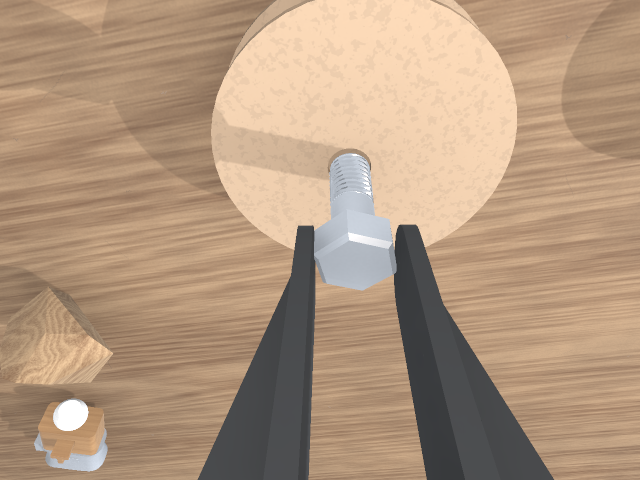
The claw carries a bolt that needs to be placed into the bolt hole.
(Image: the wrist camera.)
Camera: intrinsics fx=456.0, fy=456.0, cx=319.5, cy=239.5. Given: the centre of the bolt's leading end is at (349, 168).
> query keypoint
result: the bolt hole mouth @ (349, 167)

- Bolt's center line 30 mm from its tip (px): (354, 242)
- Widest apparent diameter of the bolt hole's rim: 44 px
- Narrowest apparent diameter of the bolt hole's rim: 37 px
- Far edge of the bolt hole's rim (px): (350, 185)
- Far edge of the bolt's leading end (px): (350, 183)
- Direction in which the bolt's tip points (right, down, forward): [0.00, -0.72, 0.69]
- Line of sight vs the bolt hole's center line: 33 deg
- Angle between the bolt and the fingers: 12 deg
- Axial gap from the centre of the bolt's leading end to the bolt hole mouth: 1 mm
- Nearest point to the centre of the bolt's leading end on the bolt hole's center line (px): (349, 168)
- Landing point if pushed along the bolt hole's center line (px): (349, 167)
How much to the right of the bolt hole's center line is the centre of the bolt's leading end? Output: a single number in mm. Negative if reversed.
0
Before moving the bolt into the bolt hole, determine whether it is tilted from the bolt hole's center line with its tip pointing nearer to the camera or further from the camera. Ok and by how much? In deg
Nearer, 5 deg
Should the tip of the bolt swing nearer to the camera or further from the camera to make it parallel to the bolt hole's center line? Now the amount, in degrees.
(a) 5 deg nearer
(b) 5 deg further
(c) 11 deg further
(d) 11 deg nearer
b
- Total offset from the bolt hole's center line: 0 mm
